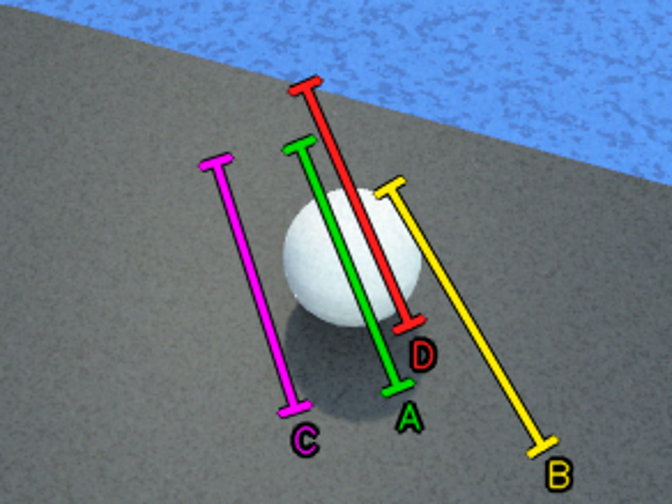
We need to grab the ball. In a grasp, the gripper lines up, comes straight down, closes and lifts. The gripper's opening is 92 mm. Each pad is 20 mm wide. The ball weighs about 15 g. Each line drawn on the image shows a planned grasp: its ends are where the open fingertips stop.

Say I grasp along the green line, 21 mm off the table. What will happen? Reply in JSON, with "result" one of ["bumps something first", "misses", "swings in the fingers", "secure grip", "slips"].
{"result": "secure grip"}
